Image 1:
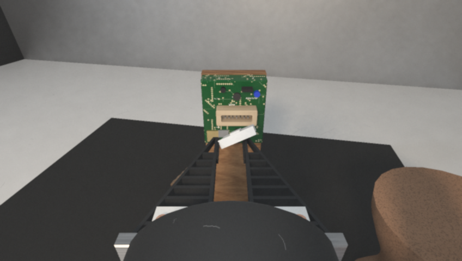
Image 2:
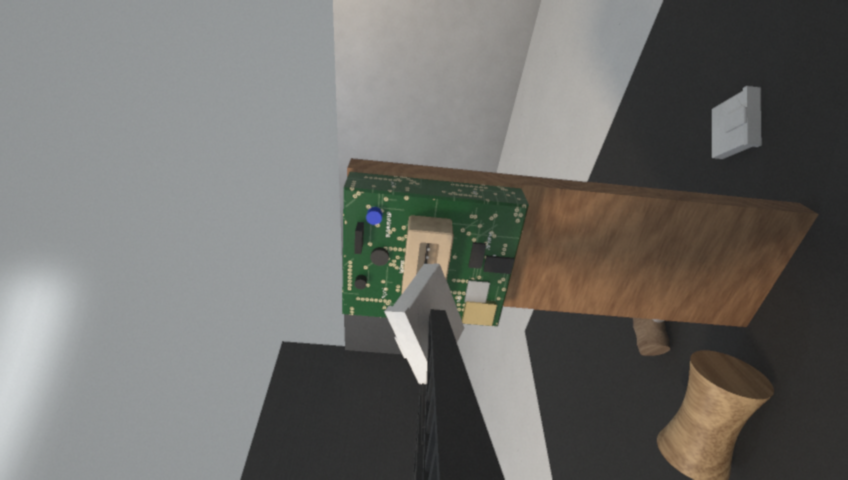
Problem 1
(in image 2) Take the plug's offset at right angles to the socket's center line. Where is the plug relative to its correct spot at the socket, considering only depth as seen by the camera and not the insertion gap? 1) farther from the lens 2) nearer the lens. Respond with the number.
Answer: 2

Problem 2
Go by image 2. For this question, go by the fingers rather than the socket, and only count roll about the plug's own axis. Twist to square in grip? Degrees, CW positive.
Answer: +24°

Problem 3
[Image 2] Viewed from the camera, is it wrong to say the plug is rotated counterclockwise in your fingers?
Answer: No

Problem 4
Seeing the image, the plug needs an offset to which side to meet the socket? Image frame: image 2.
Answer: The left

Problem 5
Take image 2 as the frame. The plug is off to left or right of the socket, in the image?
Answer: Right

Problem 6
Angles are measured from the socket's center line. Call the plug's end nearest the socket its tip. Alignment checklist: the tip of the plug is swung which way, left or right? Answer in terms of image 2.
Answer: right

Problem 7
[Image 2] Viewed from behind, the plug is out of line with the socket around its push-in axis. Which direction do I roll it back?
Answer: Clockwise

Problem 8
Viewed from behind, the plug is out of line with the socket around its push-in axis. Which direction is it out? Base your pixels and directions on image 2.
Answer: Counterclockwise

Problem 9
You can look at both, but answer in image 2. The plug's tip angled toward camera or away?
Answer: toward

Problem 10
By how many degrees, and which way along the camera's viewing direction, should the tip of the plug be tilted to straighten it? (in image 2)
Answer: 5° away from the camera

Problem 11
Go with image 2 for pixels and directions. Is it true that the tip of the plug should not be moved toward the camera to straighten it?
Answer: Yes
